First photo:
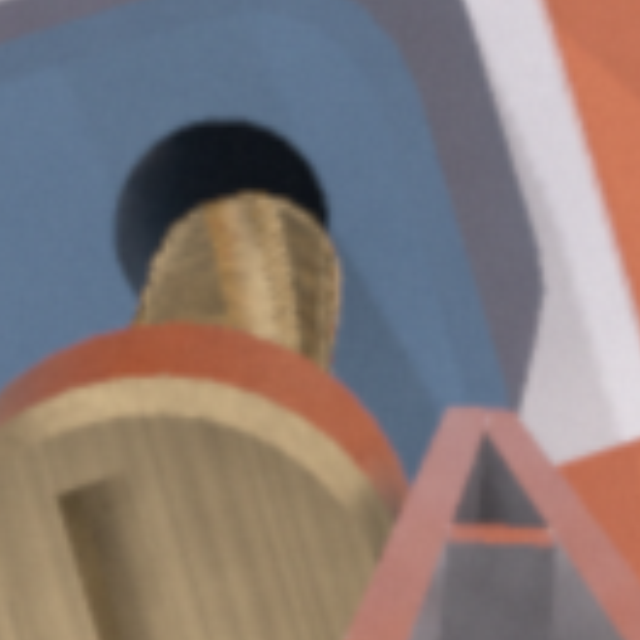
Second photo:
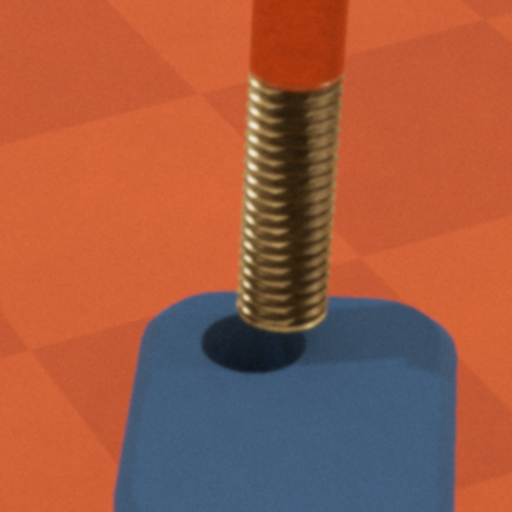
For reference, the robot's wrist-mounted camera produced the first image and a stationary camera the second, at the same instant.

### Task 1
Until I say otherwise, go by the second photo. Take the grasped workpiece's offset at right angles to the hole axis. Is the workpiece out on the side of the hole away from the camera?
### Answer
Yes

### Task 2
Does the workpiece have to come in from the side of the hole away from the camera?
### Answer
Yes

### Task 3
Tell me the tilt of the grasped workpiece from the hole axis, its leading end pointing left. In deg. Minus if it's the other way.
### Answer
2

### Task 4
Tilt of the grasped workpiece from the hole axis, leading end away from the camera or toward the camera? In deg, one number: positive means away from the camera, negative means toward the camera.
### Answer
-4

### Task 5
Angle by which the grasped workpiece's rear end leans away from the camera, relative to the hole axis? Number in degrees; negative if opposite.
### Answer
4
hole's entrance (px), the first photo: (221, 227)
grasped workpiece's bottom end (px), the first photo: (246, 289)
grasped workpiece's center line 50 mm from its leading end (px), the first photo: (165, 587)
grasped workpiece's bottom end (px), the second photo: (281, 312)
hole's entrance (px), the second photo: (253, 342)
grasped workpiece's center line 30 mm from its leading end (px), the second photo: (296, 62)
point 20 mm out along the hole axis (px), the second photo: (256, 188)
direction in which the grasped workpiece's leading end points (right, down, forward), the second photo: [0.03, 0.85, 0.53]
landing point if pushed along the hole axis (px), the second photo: (280, 338)
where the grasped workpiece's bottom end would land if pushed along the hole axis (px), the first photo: (255, 274)
